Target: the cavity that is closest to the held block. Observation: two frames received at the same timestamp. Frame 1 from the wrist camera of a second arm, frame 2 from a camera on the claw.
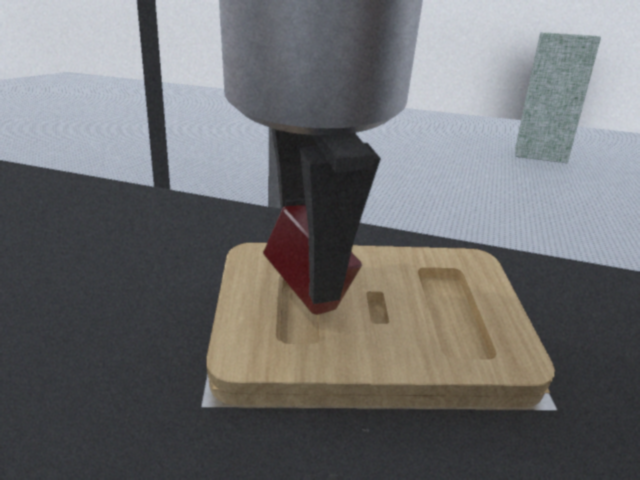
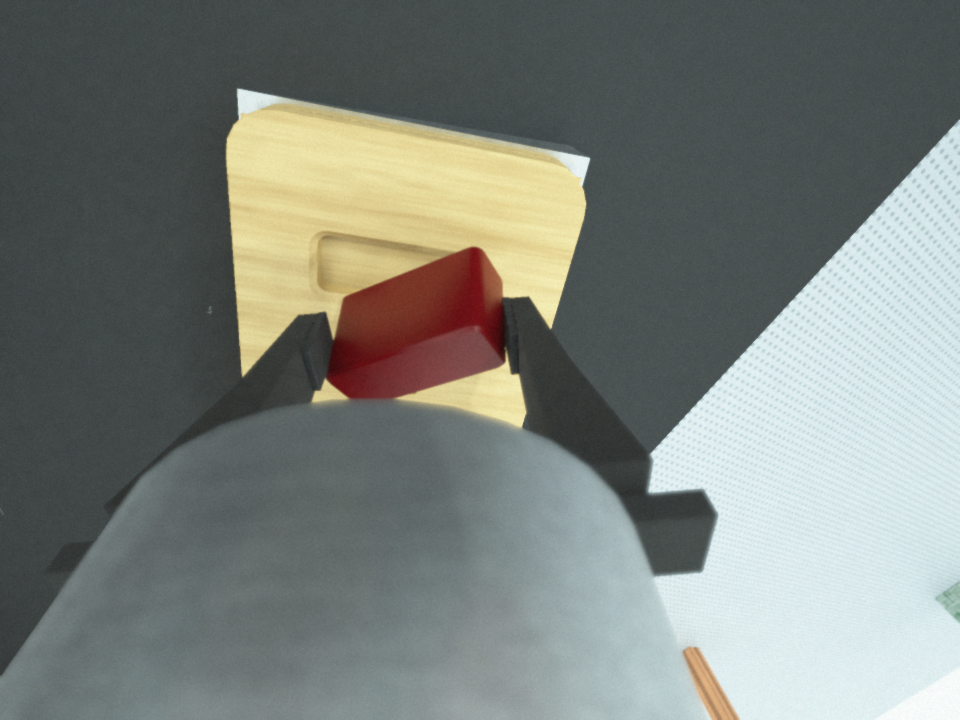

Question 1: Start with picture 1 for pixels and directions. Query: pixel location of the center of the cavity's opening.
[299, 305]

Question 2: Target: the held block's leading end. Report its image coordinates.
[298, 280]

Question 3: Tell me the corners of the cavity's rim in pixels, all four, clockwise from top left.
[282, 274], [317, 275], [319, 341], [279, 340]

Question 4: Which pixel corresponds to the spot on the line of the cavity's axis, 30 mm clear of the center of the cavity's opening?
[302, 256]

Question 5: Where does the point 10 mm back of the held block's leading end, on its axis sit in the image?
[306, 265]

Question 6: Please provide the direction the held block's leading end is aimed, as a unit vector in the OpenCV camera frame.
[-0.40, 0.77, 0.50]

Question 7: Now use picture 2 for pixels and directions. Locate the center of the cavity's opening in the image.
[395, 277]

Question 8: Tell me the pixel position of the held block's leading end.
[421, 290]

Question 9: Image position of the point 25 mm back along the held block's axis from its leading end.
[414, 358]

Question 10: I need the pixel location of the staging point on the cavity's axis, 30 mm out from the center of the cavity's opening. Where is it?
[385, 324]

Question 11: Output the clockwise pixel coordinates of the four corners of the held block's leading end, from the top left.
[342, 298], [477, 244], [502, 283], [374, 329]

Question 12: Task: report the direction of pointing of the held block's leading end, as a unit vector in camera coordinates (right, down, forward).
[-0.01, -0.80, 0.60]

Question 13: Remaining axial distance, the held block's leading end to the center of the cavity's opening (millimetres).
9 mm

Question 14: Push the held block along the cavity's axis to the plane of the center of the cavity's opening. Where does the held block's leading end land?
[422, 278]

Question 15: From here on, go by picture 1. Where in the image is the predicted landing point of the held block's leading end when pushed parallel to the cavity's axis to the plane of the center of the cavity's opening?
[297, 294]

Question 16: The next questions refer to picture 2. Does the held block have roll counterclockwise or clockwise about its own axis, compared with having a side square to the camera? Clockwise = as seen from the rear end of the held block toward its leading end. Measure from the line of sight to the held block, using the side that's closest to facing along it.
counterclockwise

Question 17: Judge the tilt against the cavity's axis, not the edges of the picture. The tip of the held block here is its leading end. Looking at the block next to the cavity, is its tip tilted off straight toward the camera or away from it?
Its tip is tilted off toward the camera.

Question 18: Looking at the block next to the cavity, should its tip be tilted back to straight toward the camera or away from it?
Its tip should be tilted back away from the camera.

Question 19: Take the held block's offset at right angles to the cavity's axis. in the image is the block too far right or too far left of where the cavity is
too far right

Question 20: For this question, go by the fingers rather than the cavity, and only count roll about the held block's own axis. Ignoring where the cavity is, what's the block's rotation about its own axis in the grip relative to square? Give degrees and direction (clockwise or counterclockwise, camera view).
24° counterclockwise

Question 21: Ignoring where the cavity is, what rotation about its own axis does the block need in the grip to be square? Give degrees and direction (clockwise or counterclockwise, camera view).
24° clockwise

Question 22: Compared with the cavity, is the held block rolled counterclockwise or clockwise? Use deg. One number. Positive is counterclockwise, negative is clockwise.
38

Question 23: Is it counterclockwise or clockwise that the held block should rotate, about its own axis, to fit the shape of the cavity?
clockwise

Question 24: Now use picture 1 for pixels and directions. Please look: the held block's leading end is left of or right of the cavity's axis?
left

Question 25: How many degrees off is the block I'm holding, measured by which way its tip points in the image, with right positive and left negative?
-20°
